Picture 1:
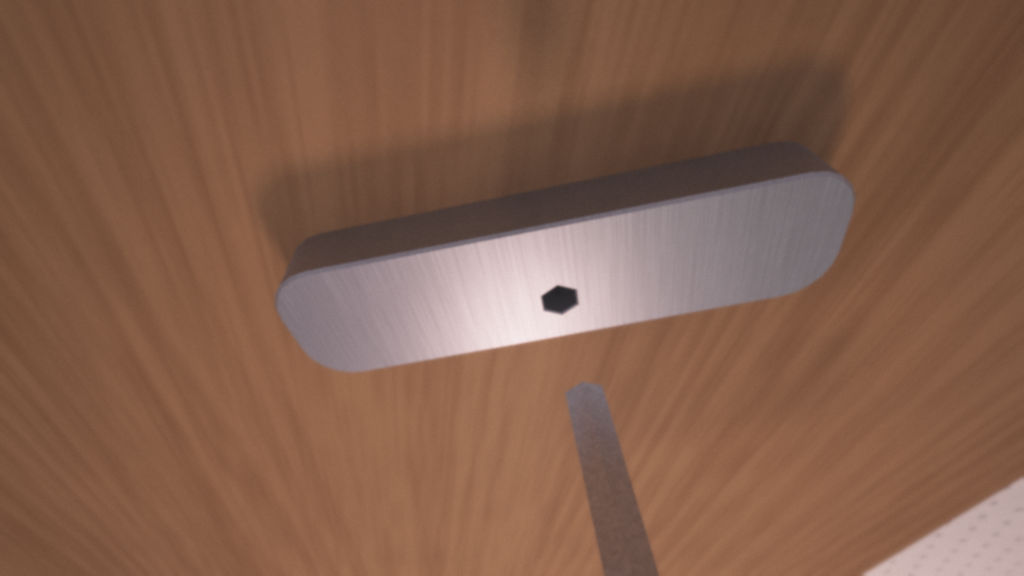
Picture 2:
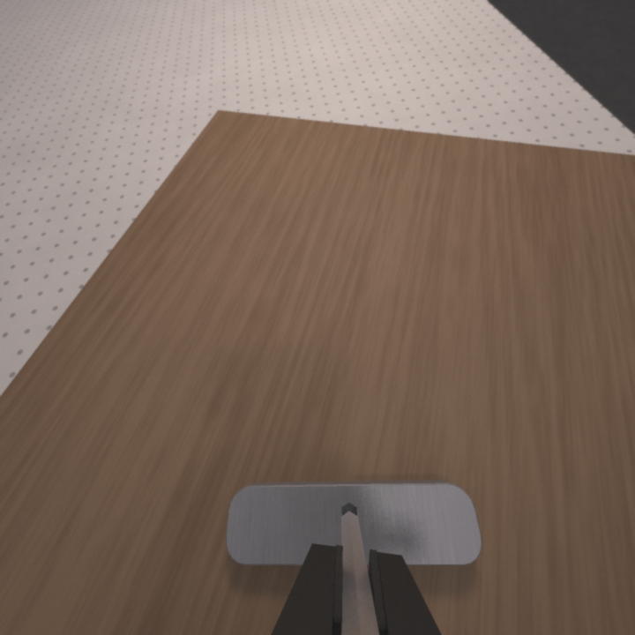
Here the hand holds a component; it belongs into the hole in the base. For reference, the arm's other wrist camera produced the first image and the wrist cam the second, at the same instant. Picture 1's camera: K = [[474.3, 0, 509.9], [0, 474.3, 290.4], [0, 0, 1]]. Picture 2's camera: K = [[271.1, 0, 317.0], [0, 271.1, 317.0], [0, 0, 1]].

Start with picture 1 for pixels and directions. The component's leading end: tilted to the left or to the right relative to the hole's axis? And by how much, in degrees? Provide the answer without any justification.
left, 1°
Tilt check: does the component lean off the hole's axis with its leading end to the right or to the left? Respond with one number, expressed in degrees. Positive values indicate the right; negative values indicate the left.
-1
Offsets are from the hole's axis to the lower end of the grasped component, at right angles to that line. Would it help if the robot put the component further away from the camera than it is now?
No
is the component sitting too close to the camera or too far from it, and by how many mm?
too far from the camera, 1.3 mm
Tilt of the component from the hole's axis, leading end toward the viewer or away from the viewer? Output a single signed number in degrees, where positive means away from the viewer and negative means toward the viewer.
4
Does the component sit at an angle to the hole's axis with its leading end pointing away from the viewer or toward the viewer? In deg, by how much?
away, 4°
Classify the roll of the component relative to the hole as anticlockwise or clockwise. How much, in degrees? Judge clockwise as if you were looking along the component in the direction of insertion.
anticlockwise, 2°
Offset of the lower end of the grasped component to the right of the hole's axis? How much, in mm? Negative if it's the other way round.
0.5
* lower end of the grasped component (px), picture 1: (584, 394)
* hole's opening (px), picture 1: (559, 300)
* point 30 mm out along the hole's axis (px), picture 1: (591, 442)
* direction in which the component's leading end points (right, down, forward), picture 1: [-0.07, -0.59, 0.80]
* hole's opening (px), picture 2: (349, 513)
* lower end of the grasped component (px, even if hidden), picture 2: (349, 521)
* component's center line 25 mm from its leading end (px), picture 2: (353, 554)
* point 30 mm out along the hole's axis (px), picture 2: (353, 534)
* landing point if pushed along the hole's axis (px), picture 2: (347, 509)
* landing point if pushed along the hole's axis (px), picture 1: (563, 304)
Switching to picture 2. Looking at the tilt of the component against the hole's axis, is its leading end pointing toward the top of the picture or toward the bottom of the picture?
up
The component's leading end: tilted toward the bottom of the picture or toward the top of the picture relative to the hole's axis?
up
